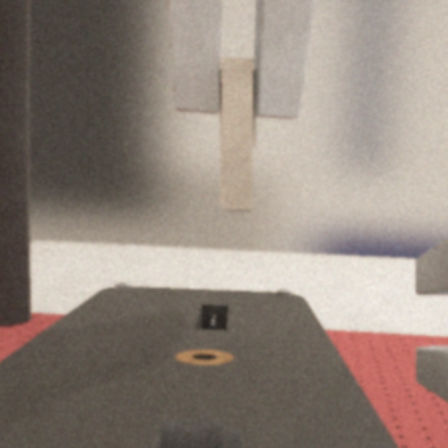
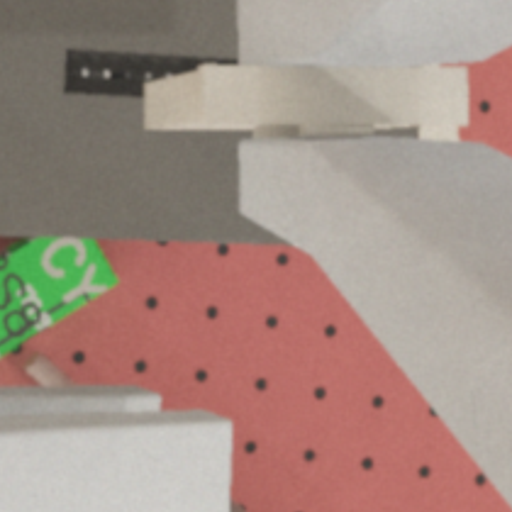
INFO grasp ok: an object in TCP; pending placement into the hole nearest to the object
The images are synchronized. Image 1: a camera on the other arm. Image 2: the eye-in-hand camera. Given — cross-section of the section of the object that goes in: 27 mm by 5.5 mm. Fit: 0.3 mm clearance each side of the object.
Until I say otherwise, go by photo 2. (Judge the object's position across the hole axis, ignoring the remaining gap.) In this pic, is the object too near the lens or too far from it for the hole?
Too far

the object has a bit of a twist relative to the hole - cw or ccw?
ccw

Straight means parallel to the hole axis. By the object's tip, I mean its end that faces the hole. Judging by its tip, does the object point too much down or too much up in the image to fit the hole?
down

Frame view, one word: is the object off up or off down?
down

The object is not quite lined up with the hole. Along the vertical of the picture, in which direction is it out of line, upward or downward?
Downward
